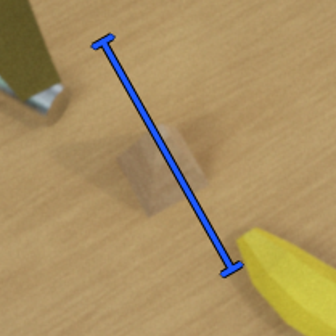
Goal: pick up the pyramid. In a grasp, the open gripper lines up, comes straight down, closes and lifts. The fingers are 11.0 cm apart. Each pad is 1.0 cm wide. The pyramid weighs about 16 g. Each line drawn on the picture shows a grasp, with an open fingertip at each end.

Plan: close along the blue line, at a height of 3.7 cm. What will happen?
It's held firmly, and lifts cleanly.
